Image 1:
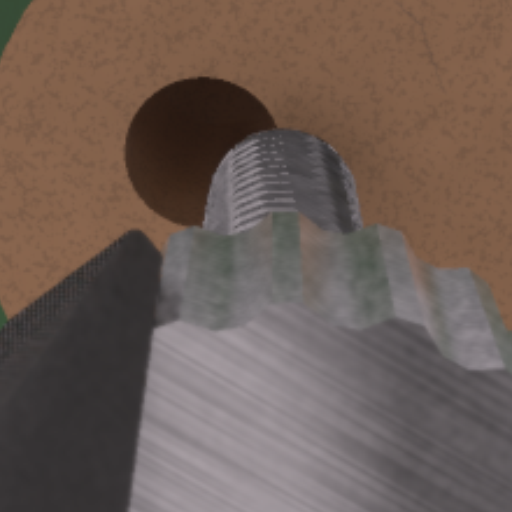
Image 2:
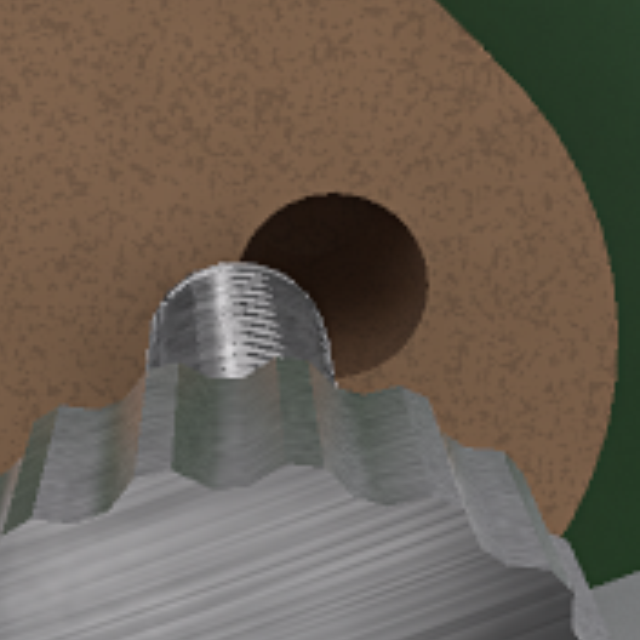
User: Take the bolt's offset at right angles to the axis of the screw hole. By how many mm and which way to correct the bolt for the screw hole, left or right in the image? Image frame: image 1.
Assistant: 11.1 mm left
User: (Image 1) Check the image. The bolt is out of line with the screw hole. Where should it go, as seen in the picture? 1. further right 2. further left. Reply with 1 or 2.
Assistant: 2
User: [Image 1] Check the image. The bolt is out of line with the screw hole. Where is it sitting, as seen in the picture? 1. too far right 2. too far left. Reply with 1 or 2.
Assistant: 1
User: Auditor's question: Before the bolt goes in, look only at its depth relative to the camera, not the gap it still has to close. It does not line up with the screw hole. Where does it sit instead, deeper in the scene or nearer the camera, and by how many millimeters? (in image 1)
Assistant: Deeper in the scene, 4.1 mm
